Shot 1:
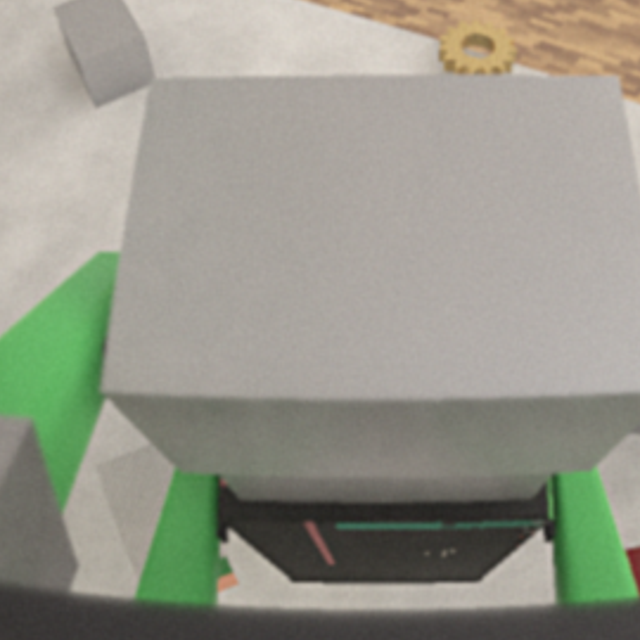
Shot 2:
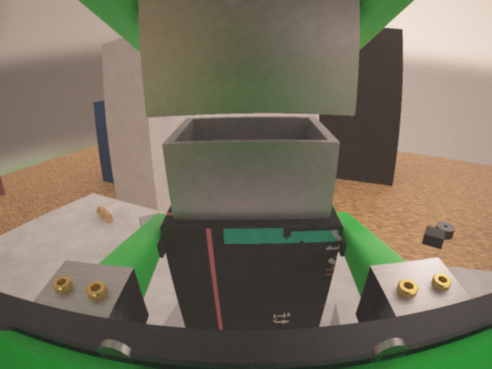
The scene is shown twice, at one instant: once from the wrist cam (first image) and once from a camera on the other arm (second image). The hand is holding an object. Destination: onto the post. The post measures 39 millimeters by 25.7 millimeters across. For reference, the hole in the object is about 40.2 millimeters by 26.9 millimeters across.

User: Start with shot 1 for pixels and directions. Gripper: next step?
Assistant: It's lined up and straight, so slide it straight on.
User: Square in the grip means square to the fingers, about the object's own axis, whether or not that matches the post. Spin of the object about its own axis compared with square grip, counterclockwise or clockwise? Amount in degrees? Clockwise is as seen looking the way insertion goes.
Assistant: 0°
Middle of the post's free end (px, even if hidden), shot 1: [385, 365]
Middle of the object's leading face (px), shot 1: [385, 345]
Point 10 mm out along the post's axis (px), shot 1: [385, 334]
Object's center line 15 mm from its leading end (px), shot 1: [385, 290]
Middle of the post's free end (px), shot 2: [250, 126]
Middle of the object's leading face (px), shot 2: [250, 101]
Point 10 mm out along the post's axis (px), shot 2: [250, 88]
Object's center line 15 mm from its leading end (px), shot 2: [249, 41]
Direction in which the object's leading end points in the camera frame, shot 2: [0.02, 0.90, 0.44]
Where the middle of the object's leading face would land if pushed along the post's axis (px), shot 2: [250, 126]
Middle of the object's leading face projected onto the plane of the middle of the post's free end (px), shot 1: [385, 365]
